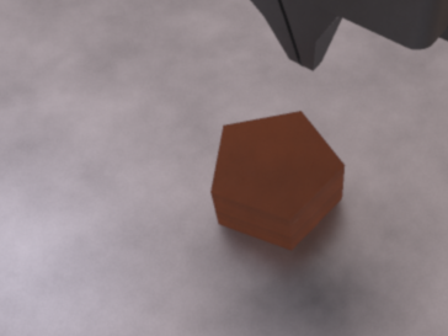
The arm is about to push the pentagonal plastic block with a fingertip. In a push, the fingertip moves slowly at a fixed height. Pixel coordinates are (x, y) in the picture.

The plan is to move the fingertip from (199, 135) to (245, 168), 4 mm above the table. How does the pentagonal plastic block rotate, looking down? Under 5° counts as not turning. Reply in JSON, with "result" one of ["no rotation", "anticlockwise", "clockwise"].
{"result": "no rotation"}
